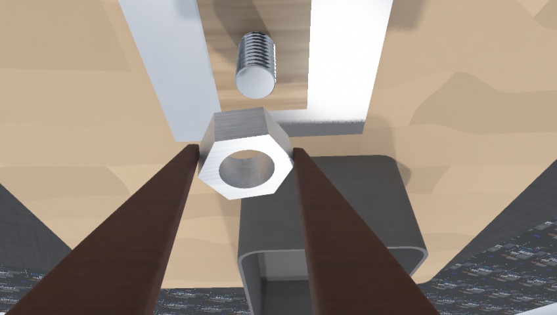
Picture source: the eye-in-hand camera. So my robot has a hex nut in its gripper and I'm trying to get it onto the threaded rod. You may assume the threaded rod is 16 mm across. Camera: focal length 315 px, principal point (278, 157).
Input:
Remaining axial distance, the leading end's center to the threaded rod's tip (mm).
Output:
27.7 mm
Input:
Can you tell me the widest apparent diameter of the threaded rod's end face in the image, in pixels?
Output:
38 px
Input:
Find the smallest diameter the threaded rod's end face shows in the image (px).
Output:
31 px
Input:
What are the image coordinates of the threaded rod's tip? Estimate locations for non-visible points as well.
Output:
(255, 83)
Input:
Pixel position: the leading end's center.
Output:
(243, 140)
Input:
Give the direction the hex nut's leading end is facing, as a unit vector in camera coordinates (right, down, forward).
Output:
[-0.15, -0.69, 0.70]
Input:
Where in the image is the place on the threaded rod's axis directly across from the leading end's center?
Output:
(253, 134)
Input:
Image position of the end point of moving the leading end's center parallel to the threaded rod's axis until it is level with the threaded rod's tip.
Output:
(247, 89)
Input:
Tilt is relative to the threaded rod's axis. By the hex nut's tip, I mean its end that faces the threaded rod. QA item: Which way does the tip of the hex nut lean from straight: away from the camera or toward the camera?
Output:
The tip leans 5.0° away from the camera.
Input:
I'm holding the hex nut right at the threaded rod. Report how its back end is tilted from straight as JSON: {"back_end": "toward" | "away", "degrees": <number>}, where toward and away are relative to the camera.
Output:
{"back_end": "toward", "degrees": 5.0}
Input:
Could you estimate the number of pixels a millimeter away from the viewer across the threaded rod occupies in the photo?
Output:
2.2
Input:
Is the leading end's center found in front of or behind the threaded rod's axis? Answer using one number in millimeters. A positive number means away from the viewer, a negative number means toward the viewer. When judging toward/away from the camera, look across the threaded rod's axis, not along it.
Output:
3.0
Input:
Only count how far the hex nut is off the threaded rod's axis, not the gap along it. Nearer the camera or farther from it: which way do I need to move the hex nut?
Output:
Nearer the camera.
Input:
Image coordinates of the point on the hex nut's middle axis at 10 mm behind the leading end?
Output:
(246, 161)
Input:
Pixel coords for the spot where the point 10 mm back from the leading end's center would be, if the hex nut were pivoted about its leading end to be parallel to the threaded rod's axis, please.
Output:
(242, 163)
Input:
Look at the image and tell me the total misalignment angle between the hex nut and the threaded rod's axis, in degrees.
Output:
8.6 deg
